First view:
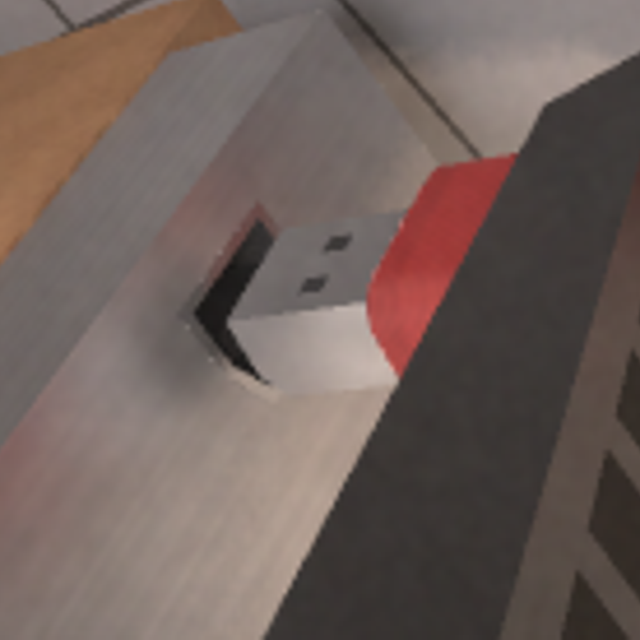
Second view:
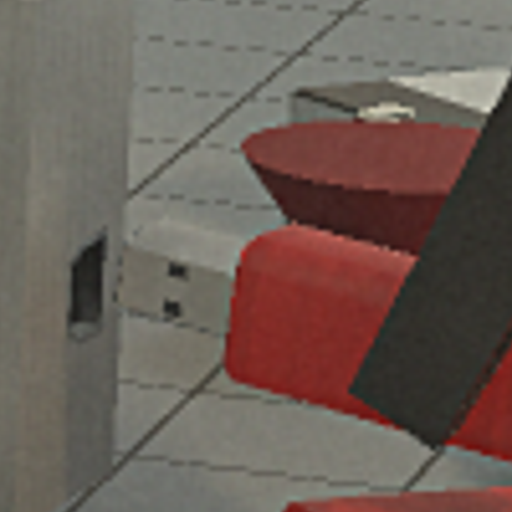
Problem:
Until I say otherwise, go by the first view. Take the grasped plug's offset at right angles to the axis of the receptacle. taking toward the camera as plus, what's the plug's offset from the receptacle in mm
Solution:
+2.6 mm
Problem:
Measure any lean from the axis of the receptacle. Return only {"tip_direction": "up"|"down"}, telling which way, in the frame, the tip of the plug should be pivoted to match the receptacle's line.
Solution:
{"tip_direction": "down"}
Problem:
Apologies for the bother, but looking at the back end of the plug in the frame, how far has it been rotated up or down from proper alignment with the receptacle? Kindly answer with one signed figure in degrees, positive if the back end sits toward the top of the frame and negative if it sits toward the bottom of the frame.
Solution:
-3°
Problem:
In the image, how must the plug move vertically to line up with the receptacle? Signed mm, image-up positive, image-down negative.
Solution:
+0.9 mm
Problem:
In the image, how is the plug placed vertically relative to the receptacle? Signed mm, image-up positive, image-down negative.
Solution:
-0.9 mm
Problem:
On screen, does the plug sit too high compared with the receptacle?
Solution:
No
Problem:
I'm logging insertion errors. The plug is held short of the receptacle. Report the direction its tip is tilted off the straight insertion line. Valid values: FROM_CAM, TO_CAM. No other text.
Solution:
TO_CAM
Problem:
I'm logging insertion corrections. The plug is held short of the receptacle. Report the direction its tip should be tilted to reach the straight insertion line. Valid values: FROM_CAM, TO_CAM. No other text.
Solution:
FROM_CAM
